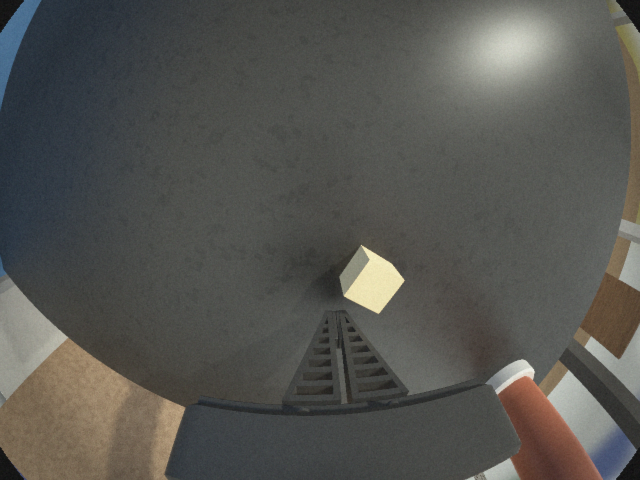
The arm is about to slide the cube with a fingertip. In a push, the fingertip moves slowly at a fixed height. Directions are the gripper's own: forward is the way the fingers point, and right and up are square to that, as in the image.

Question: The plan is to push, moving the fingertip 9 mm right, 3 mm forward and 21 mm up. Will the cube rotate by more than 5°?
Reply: Yes.

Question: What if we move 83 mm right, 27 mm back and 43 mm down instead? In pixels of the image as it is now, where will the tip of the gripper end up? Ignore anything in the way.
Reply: (451, 371)
